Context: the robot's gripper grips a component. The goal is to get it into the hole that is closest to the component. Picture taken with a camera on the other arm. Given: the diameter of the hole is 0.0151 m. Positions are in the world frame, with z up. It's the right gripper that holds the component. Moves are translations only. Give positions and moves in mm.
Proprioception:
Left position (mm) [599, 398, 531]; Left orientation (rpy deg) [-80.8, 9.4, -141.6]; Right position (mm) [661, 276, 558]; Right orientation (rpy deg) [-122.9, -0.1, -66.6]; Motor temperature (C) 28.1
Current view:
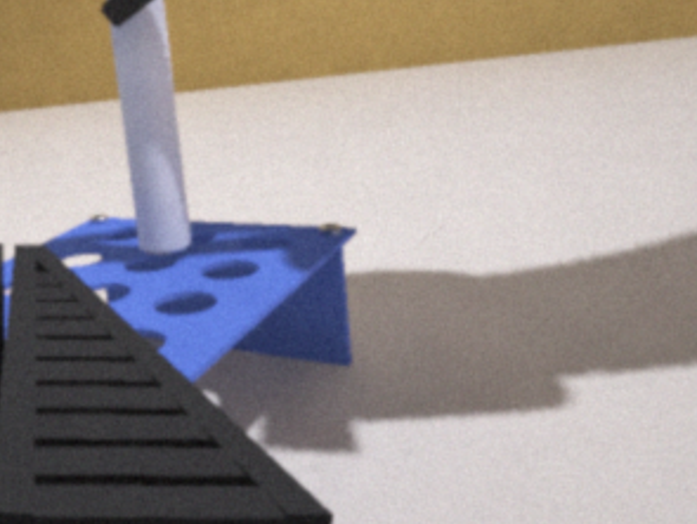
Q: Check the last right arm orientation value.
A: [-122.9, -0.1, -66.6]

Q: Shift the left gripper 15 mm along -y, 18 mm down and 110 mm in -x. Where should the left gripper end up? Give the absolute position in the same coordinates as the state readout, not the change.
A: [489, 383, 513]
